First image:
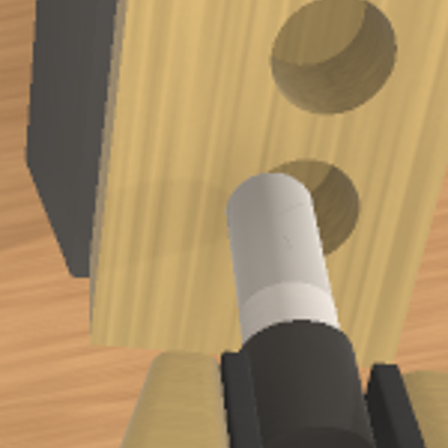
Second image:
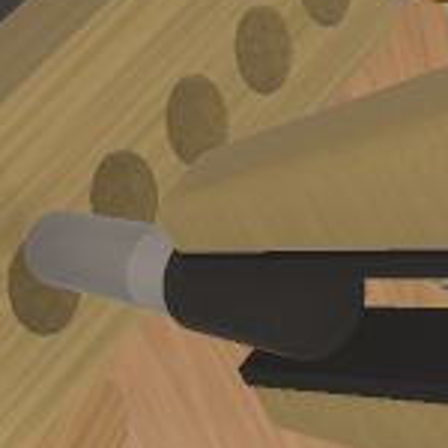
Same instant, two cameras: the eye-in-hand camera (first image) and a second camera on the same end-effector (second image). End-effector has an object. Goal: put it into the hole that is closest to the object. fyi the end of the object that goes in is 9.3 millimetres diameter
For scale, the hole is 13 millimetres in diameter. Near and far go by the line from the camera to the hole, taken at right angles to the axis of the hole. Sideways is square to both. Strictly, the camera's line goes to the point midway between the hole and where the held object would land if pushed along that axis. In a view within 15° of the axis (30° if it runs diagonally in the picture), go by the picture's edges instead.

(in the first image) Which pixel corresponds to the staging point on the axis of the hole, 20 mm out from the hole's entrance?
(332, 301)
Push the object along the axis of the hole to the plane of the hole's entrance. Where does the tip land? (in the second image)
(38, 247)
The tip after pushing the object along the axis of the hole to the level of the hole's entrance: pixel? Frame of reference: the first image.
(265, 194)
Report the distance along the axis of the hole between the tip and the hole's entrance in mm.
2.2 mm
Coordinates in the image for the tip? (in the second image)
(53, 246)
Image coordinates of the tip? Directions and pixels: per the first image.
(267, 202)
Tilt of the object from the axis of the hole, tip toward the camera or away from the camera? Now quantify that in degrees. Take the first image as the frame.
toward, 13°
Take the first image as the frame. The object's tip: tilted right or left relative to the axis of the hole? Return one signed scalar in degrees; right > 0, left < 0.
5
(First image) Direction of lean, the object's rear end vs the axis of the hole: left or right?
left
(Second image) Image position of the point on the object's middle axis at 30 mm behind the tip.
(254, 288)
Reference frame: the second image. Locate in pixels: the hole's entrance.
(45, 284)
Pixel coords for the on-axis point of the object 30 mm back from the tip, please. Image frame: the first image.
(302, 407)
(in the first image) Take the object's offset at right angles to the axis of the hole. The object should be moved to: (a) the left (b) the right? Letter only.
b
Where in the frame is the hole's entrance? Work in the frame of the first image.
(301, 212)
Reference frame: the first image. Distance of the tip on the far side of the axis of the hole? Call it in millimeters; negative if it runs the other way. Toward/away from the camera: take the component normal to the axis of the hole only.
-3.6
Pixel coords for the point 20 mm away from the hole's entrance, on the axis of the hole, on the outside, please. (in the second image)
(190, 285)
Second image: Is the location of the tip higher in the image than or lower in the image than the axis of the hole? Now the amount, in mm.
higher, 4.7 mm
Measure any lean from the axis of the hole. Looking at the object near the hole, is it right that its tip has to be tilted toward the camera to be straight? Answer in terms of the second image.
Yes
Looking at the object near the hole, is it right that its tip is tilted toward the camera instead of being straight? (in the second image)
No
